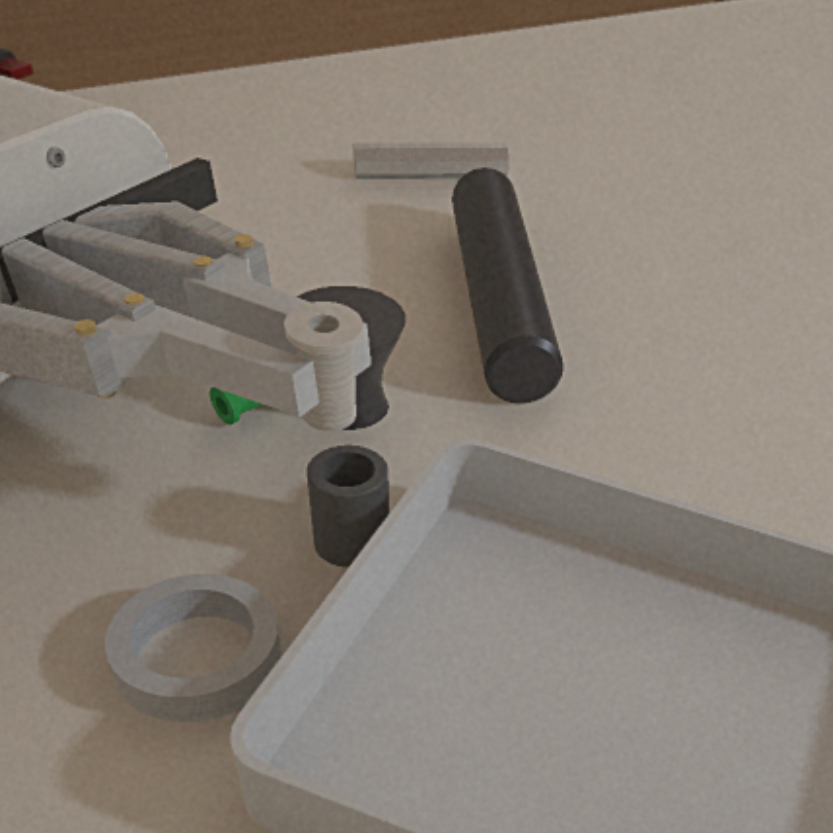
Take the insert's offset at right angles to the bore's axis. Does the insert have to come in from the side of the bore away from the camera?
Yes

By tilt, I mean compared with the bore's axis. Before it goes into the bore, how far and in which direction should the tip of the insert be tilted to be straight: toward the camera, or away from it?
3° toward the camera

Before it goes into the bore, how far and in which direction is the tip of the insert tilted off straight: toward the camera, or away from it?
3° away from the camera

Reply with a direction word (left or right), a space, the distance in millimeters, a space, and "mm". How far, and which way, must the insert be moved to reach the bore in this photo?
right 3.5 mm
